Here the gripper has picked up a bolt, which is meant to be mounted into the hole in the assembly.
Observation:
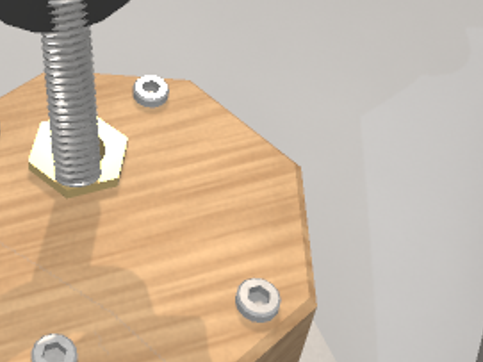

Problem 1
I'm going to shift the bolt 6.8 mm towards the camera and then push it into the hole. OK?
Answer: No. That move goes the wrong way. Tilt the bolt's back end 5.6° right and 21.7° towards the camera, pivoting on its tip. Shift the bolt 6.8 mm away from the camera. Then guide it straight in.

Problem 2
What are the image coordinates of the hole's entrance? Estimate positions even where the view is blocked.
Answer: (78, 149)

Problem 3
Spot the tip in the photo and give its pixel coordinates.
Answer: (78, 175)

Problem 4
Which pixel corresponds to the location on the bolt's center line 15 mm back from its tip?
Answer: (71, 92)

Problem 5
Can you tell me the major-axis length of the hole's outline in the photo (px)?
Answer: 54 px

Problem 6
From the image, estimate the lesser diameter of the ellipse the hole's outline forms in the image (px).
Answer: 41 px

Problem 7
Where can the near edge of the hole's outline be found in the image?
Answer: (78, 170)

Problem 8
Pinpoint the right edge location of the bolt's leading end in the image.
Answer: (101, 174)

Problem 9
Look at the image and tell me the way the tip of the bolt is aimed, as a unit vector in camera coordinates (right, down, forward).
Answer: [0.08, 0.94, 0.34]

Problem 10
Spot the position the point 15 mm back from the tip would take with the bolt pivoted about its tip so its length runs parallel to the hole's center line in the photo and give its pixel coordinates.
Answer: (79, 113)

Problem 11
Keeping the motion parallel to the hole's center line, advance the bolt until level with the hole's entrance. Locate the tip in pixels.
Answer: (78, 181)

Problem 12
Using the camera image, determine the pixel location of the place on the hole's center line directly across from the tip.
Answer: (78, 143)
